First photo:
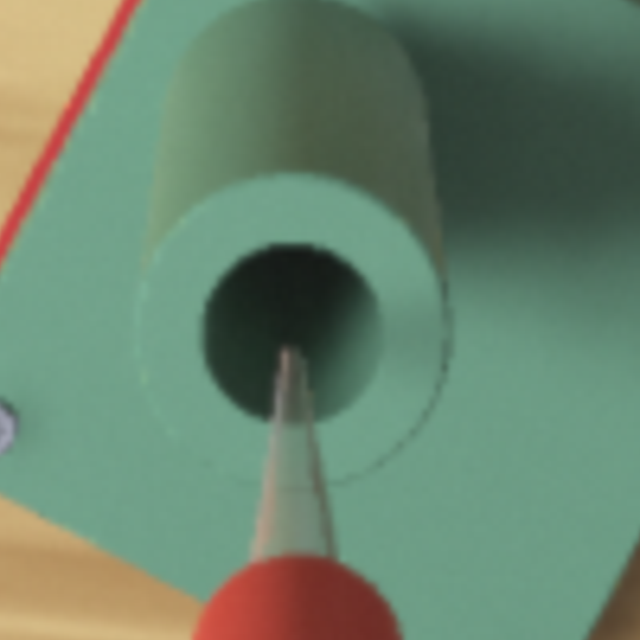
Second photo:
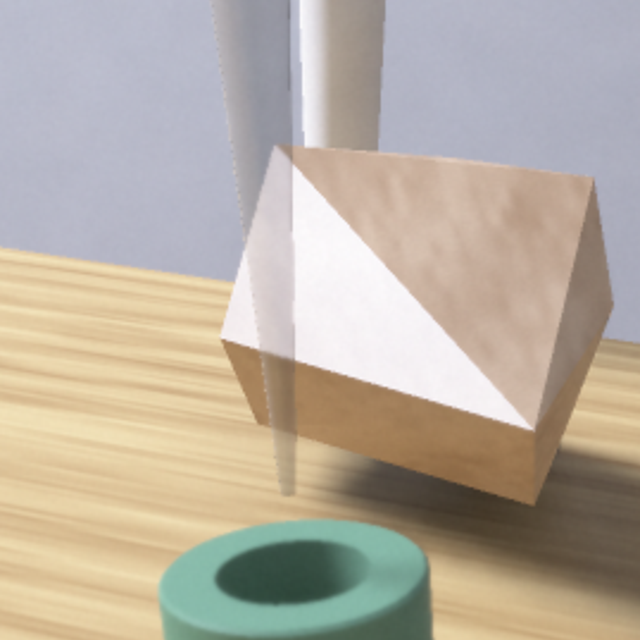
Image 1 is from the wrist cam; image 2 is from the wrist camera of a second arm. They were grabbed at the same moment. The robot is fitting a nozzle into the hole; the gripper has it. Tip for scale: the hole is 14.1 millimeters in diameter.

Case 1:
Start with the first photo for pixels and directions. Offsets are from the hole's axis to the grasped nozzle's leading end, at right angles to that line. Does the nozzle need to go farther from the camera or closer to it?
Farther from the camera, by 0.8 mm.
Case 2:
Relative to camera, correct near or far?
Far
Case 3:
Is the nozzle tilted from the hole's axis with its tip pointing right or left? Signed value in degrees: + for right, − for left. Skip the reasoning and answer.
-1
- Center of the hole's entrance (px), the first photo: (292, 334)
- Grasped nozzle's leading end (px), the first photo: (292, 356)
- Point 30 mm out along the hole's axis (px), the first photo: (291, 493)
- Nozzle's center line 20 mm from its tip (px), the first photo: (294, 462)
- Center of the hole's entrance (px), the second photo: (292, 571)
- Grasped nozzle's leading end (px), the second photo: (288, 493)
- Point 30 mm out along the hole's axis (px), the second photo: (262, 227)
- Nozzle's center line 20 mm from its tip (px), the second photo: (270, 261)
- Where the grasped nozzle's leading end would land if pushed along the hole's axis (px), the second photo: (295, 567)
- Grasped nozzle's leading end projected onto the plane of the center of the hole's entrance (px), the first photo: (292, 323)
